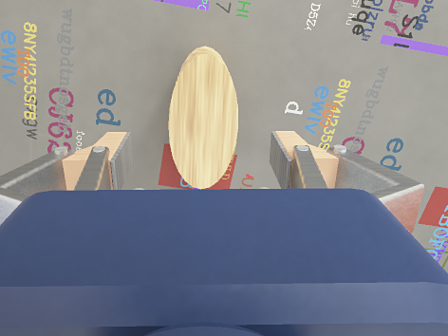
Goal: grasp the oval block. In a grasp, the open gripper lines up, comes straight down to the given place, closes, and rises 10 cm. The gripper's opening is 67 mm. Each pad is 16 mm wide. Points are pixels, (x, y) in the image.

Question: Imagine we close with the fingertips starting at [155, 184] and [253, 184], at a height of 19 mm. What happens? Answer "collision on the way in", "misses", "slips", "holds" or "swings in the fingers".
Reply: slips
